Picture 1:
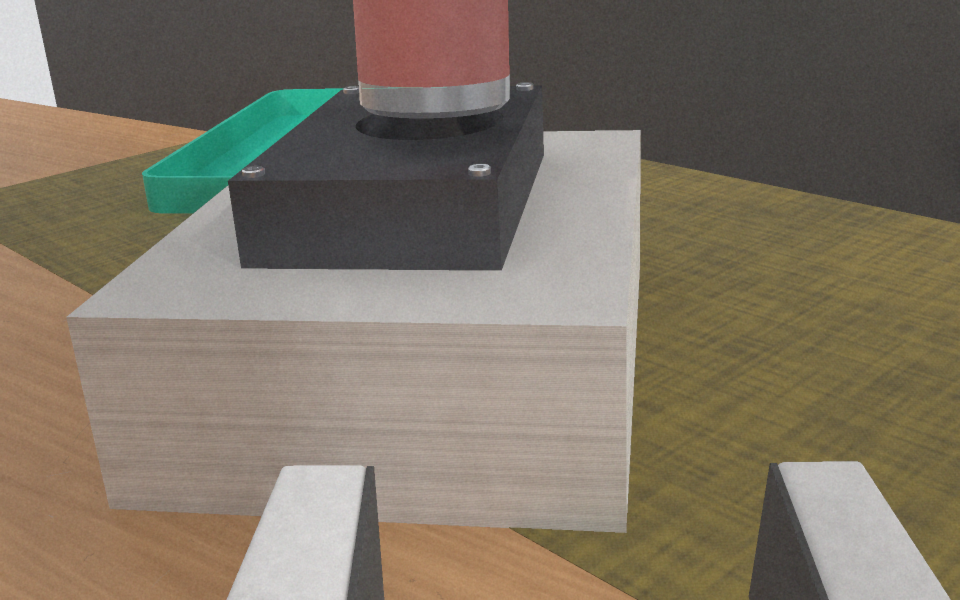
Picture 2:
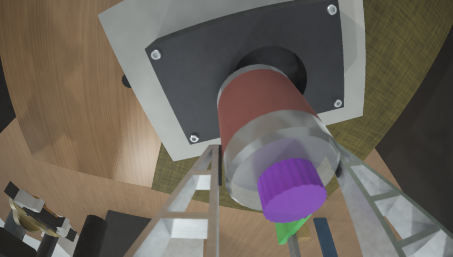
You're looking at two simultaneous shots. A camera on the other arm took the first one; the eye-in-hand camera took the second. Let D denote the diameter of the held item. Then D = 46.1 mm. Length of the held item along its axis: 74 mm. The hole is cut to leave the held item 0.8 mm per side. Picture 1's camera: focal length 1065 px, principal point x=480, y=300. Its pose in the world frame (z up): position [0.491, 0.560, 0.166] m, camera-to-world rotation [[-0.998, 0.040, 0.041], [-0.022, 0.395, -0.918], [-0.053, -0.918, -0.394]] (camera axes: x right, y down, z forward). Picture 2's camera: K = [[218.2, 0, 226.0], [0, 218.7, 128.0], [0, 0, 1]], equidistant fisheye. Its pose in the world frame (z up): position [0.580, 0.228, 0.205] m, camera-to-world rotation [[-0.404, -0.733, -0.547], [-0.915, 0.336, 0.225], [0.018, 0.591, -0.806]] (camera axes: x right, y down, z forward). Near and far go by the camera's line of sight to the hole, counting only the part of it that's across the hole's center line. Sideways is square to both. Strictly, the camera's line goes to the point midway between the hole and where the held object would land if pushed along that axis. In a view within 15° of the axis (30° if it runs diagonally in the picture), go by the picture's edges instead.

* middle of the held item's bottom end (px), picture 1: x=435, y=106
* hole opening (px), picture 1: x=429, y=120
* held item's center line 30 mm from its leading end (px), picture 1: x=430, y=5
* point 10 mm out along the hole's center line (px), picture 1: x=427, y=89
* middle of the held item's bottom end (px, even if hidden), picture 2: x=255, y=99
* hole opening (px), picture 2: x=270, y=83
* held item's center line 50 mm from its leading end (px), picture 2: x=279, y=158
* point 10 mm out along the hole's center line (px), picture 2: x=273, y=90
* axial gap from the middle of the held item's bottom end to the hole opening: 7.3 mm
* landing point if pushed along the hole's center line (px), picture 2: x=254, y=94
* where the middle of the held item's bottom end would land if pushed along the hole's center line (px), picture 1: x=436, y=129
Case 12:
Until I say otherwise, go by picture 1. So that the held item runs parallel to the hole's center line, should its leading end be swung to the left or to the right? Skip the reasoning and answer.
right
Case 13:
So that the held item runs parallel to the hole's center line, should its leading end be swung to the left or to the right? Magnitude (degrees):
right, 2°
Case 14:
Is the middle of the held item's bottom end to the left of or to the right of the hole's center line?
right
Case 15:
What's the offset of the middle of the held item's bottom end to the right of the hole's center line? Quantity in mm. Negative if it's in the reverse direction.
2.1
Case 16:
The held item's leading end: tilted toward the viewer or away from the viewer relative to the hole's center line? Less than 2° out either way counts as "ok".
toward
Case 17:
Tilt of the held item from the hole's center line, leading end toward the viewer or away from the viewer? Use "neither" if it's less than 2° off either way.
toward
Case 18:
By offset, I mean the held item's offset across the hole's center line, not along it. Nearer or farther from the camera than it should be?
nearer
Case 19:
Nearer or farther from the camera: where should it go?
farther
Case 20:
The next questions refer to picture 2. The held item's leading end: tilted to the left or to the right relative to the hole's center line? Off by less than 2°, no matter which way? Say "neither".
left
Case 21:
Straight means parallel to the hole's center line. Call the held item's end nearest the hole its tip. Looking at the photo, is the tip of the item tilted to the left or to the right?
To the left.
